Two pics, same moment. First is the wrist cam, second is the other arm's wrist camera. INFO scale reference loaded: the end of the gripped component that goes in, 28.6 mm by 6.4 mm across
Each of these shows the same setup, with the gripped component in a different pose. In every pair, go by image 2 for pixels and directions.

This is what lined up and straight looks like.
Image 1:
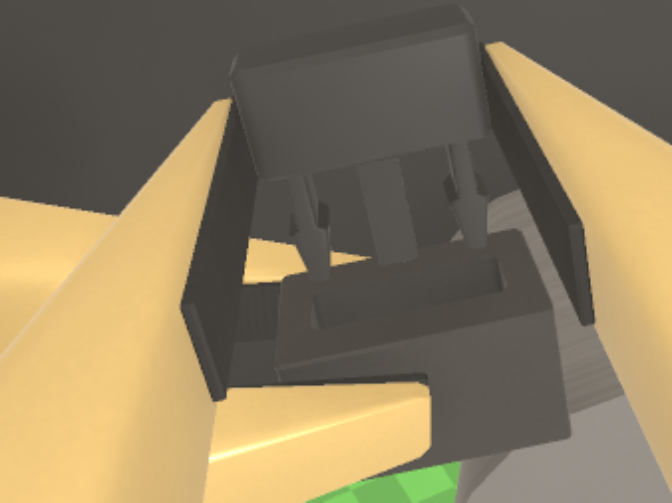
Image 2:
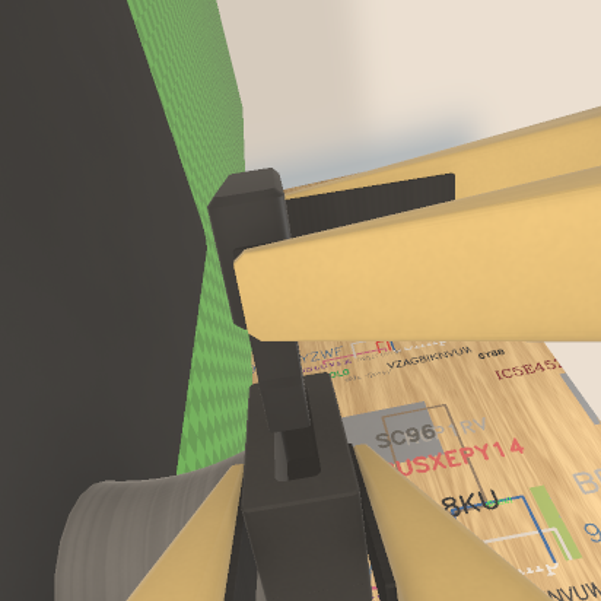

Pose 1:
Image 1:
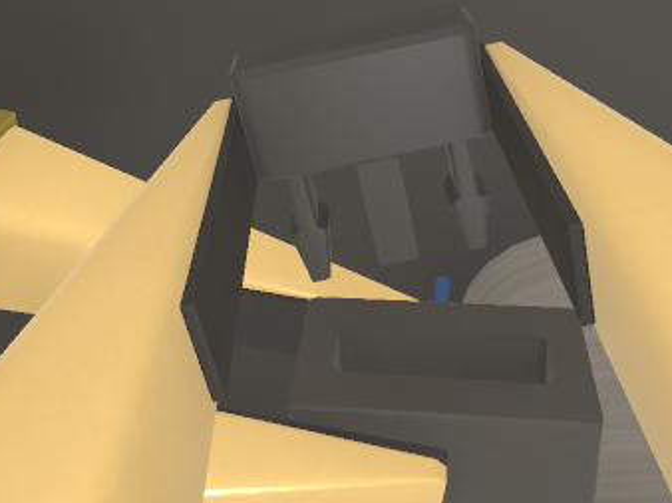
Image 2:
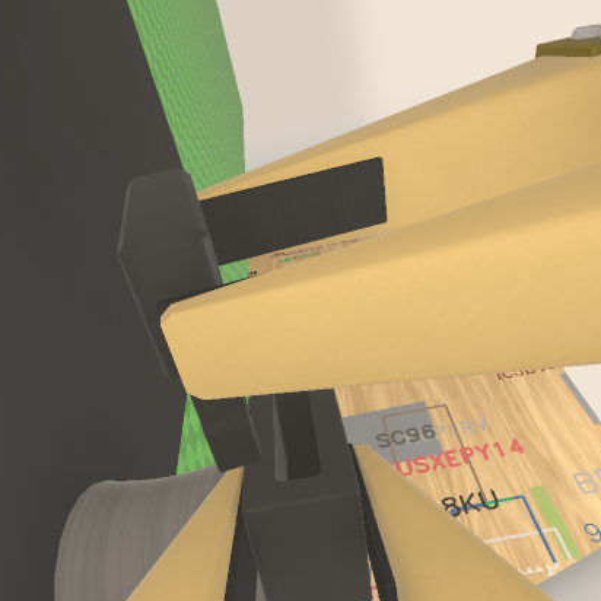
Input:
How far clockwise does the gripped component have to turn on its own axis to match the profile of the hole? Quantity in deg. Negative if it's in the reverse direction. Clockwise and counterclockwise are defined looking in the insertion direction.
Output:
9.5

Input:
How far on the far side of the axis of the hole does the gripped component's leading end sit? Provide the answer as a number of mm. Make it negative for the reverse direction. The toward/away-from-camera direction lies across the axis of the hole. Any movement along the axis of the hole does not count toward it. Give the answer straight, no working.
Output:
-5.0

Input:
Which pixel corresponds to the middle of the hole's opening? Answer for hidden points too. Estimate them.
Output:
(293, 427)

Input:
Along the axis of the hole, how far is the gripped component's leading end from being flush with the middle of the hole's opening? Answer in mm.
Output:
8.9 mm
